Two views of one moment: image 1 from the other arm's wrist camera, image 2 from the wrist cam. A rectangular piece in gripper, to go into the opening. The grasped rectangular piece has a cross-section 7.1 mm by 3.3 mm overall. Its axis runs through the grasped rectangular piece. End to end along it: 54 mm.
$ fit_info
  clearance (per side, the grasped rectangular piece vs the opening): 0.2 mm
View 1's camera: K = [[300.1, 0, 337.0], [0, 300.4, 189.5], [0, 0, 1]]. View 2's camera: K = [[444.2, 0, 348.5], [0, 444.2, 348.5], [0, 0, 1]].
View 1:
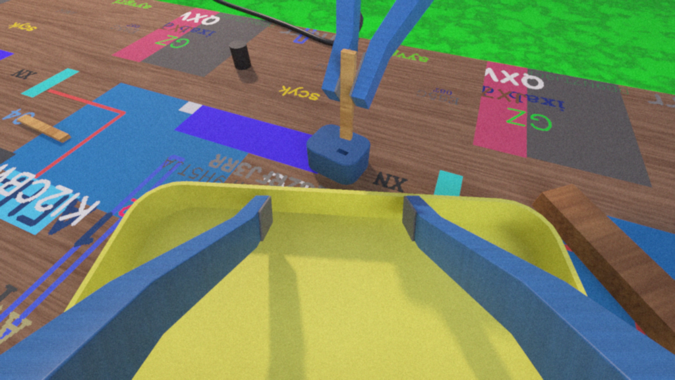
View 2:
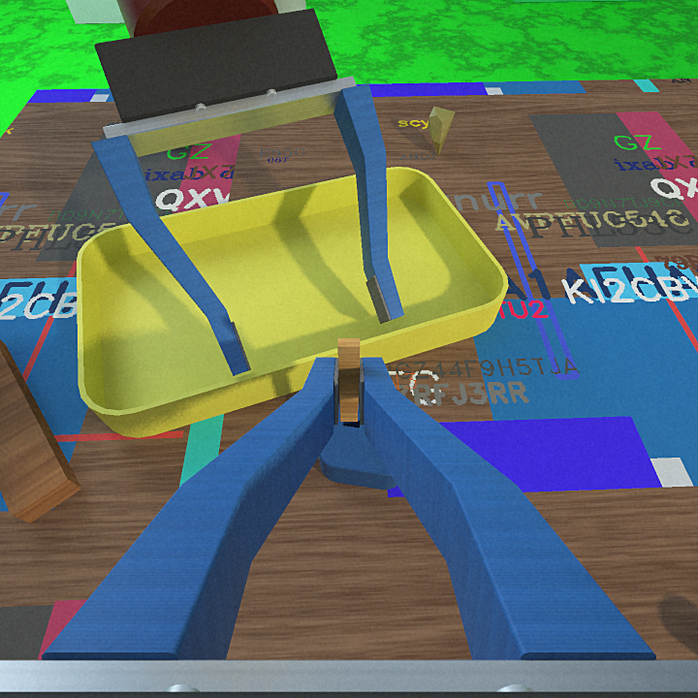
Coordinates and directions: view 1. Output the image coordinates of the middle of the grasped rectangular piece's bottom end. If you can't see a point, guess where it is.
(346,137)

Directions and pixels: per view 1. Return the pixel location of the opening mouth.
(342,151)

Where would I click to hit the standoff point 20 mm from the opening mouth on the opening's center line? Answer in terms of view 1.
(342,127)

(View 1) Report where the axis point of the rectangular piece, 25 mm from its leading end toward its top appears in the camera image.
(347,102)

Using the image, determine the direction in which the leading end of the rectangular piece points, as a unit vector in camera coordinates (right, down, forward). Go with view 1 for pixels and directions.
[0.00, 0.63, 0.78]

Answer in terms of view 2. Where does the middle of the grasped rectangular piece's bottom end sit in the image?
(348,418)

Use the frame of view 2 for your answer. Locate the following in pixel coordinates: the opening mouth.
(351,423)

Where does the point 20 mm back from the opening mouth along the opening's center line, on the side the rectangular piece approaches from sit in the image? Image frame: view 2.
(351,401)

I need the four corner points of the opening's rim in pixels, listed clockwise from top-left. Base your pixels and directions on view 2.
(343,418), (360,420), (359,428), (342,425)

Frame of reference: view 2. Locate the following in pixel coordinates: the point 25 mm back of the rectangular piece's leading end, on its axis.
(348,387)

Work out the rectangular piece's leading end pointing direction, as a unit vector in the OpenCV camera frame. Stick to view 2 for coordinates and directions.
[0.00, 0.58, 0.82]

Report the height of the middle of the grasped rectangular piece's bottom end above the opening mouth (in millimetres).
10.3

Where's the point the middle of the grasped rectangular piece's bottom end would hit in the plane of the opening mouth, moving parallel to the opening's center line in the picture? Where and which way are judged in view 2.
(348,428)

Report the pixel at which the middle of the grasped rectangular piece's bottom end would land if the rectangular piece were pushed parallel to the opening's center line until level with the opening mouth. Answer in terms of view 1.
(345,149)

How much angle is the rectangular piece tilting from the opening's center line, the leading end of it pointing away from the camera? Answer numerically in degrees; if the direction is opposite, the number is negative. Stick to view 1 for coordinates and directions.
0

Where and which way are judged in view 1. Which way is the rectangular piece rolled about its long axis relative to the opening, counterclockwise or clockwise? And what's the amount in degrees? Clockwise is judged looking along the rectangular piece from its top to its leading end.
9° counterclockwise

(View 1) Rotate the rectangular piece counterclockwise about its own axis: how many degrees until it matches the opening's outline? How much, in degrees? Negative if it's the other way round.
-9

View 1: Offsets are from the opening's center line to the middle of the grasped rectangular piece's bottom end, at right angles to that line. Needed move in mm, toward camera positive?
2.0 mm
